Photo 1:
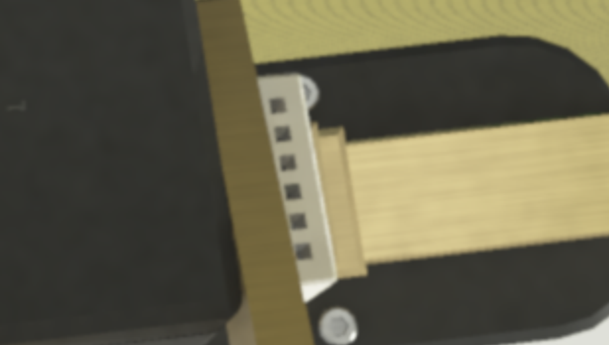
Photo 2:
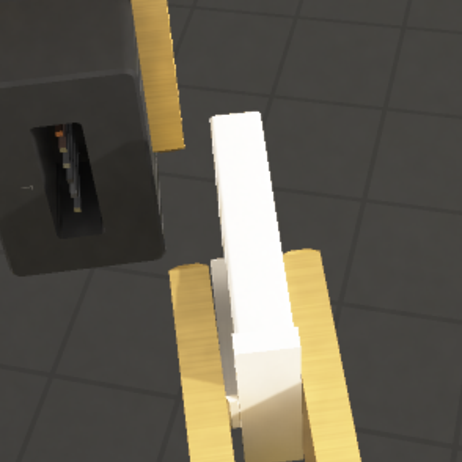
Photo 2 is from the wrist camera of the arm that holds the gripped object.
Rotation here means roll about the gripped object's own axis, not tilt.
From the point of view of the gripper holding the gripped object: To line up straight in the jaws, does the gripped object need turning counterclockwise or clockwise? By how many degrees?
0.0°
